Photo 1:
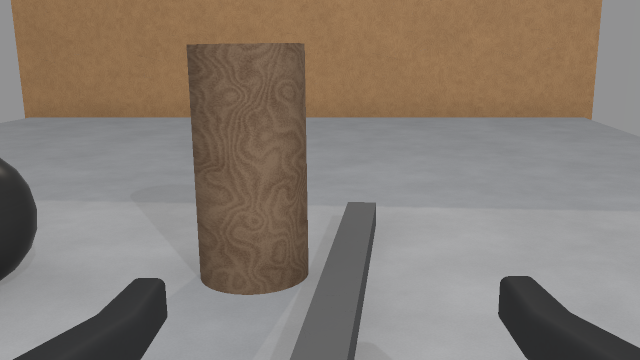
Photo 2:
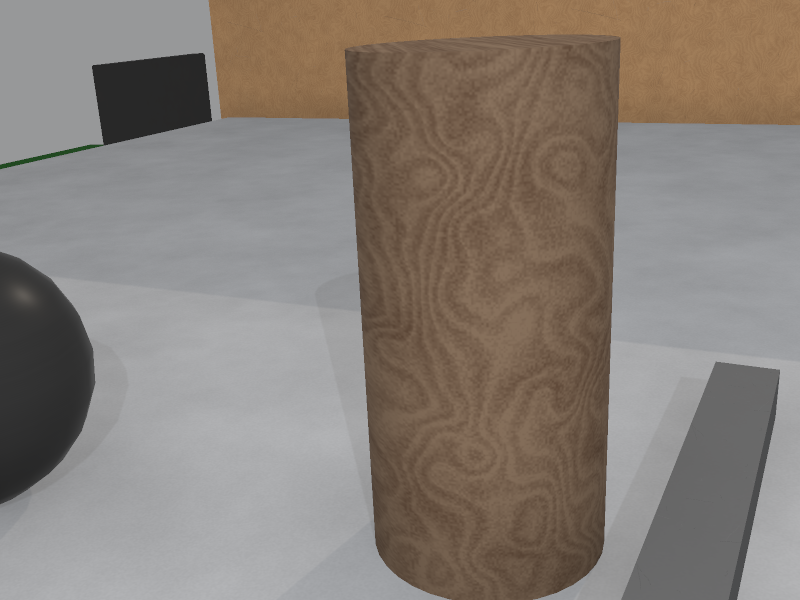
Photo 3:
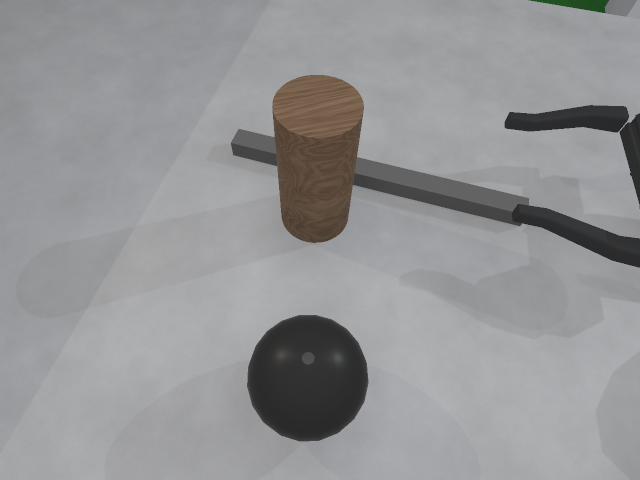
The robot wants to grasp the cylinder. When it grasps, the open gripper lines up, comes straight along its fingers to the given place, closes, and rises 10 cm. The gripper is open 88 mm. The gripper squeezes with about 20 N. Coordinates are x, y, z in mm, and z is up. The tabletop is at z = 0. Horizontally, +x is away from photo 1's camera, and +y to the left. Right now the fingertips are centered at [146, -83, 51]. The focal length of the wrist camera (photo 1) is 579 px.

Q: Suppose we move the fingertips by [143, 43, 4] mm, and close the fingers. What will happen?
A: It's held firmly, and lifts cleanly.

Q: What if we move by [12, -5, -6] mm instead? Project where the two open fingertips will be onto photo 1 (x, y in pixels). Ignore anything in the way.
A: [195, 302] and [502, 301]

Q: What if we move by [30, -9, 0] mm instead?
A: [217, 260] and [497, 258]

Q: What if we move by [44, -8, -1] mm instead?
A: [223, 249] and [482, 247]
